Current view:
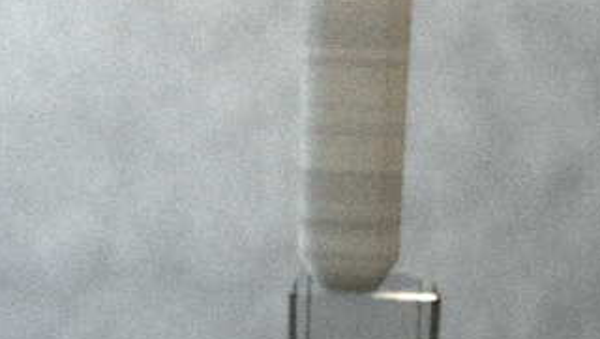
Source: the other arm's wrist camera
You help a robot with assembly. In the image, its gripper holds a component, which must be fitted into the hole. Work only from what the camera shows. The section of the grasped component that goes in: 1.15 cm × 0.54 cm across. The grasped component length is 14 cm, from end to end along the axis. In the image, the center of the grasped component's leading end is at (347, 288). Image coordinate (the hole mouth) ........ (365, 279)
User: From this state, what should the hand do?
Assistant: Move the component 2 mm to the right and 5 mm further from the camera. Then push it straight in.
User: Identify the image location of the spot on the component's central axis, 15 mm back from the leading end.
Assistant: (351, 158)
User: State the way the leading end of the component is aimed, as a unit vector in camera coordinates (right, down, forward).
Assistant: [-0.04, 0.97, 0.22]
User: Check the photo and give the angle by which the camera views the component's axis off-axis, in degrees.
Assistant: 72
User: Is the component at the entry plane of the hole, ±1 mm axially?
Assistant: yes
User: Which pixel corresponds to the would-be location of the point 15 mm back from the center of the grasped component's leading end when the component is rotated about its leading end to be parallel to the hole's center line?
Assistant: (351, 158)
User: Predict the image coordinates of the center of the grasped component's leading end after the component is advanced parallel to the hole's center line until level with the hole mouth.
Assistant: (347, 290)
